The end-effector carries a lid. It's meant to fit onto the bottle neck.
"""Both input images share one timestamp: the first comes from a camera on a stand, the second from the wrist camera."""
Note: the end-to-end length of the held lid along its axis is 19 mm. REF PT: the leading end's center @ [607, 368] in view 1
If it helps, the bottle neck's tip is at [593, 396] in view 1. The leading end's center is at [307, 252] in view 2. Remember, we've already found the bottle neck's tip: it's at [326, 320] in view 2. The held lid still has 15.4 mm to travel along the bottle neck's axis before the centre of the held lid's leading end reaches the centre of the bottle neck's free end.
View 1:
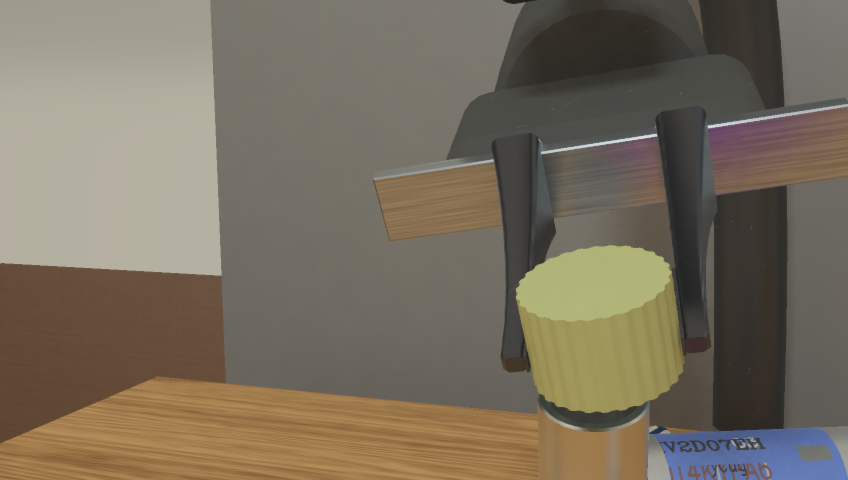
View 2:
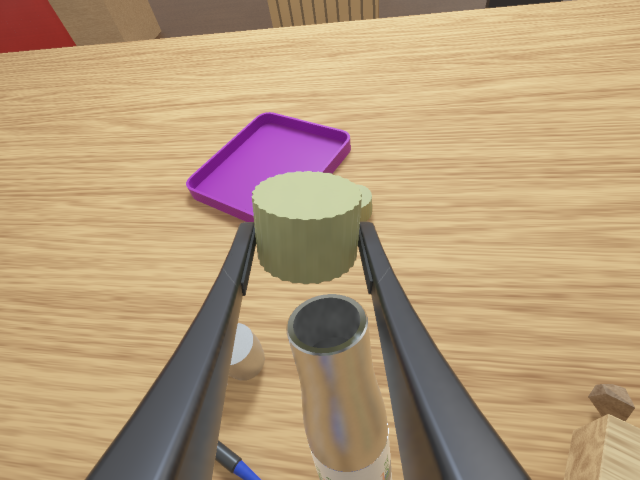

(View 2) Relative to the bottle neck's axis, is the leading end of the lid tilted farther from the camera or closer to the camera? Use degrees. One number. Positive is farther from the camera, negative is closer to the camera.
1.6
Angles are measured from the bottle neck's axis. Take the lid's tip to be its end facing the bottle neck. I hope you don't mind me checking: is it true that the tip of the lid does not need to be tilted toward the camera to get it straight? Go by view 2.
No
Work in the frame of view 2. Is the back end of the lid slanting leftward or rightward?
It slants rightward.
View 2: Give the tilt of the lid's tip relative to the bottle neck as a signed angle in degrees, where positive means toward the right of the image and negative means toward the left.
-9.1°
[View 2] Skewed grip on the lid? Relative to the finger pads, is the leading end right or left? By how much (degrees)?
0.0°
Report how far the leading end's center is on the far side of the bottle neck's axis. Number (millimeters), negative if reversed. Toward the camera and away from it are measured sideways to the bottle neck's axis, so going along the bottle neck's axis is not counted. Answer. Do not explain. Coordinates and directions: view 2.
13.0
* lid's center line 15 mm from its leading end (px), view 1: [595, 300]
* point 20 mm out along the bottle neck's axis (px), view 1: [593, 313]
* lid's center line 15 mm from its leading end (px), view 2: [307, 206]
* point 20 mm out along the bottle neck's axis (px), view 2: [315, 264]
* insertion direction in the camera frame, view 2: [0.15, 0.83, 0.54]
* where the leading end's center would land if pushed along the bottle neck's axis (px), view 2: [315, 292]
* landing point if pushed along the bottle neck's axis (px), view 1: [607, 434]
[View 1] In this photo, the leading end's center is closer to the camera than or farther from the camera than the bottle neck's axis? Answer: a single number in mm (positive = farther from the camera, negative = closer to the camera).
-12.8
